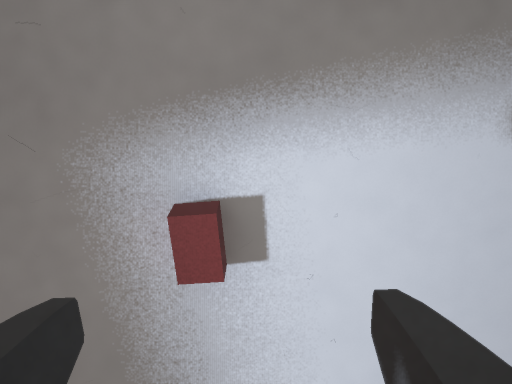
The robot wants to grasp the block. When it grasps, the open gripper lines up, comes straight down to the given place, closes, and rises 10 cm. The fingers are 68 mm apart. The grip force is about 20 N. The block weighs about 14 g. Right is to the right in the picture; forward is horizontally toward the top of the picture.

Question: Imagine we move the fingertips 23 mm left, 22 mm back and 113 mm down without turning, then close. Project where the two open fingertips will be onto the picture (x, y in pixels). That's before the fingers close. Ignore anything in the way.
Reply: (131, 218) and (265, 214)

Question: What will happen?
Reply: It's held firmly, and lifts cleanly.
